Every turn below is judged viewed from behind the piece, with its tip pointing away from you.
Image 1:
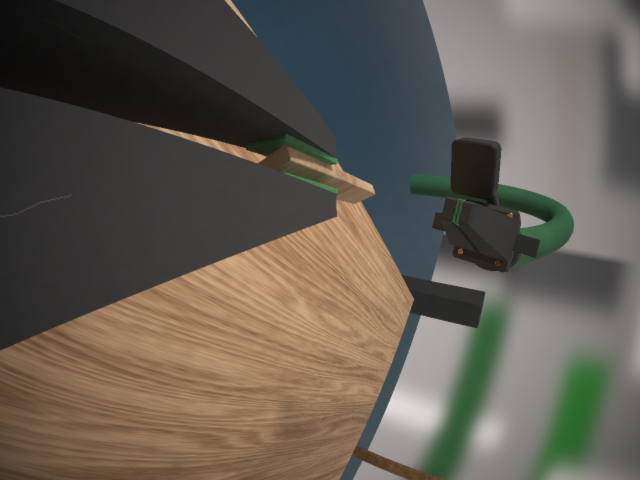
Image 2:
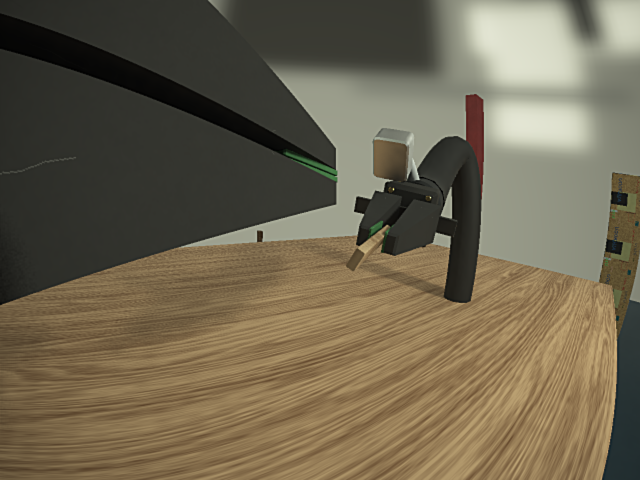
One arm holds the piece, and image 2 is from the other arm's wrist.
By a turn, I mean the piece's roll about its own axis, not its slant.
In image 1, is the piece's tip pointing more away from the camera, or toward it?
away
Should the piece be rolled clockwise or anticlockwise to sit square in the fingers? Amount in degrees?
clockwise, 20°
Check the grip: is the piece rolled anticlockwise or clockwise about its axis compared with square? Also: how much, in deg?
anticlockwise, 20°
